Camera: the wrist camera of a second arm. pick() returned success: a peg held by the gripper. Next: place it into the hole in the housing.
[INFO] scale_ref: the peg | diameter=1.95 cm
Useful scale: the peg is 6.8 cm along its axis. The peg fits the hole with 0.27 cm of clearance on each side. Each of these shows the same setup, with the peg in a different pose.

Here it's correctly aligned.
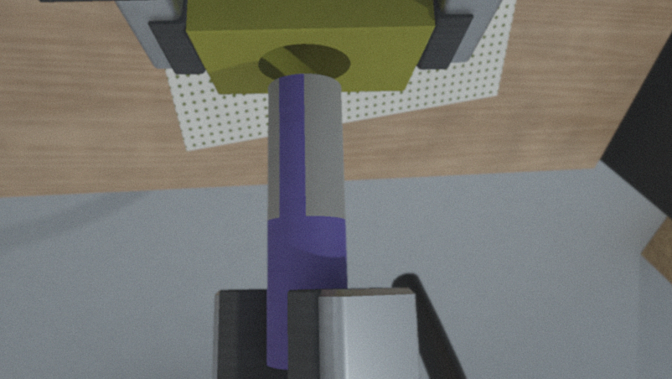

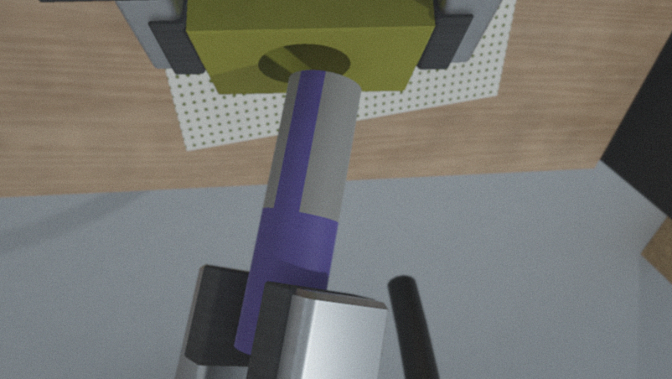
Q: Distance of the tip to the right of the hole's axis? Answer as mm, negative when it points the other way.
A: 5.5

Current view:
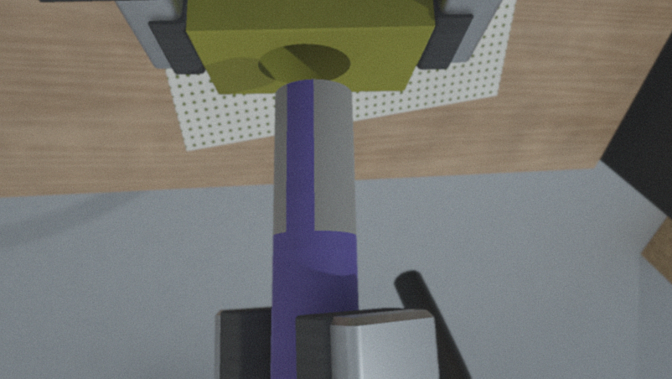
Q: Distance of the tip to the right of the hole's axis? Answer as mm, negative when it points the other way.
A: 2.3

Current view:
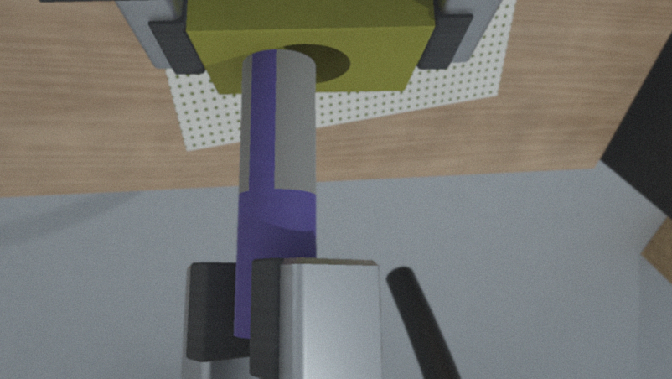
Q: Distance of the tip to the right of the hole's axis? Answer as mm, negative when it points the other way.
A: -6.8

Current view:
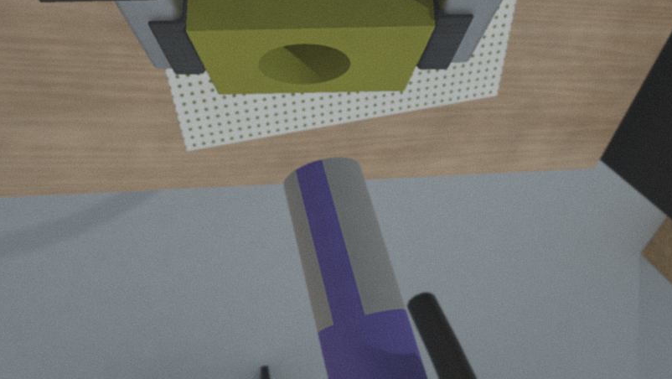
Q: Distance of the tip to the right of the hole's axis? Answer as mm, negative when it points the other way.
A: 4.1

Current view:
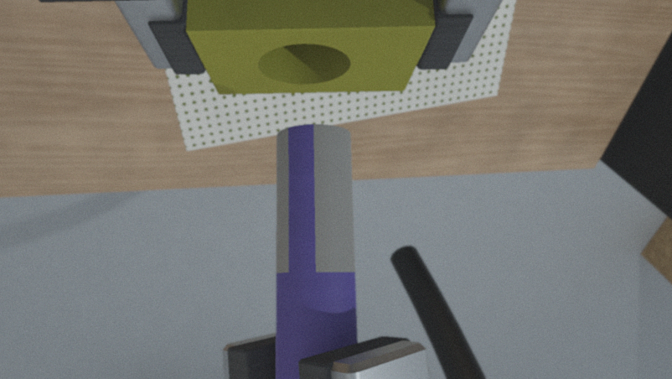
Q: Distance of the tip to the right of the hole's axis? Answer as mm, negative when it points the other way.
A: 2.2

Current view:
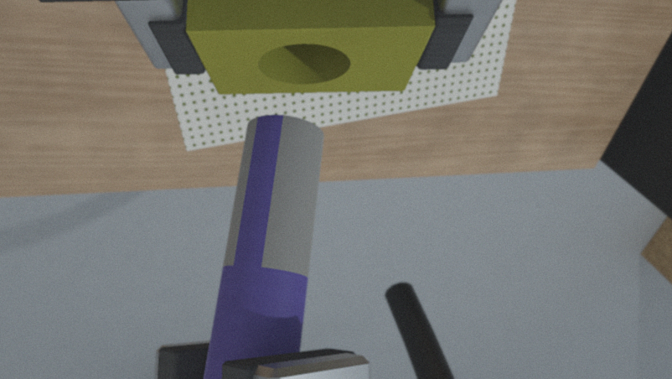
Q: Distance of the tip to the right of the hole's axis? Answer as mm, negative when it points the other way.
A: -5.0

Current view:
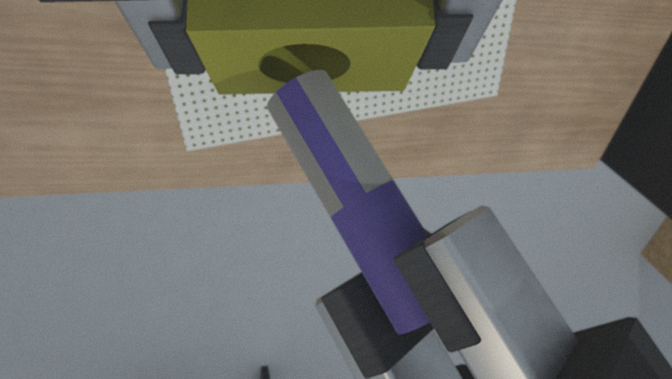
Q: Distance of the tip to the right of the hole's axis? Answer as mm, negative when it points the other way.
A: -2.0
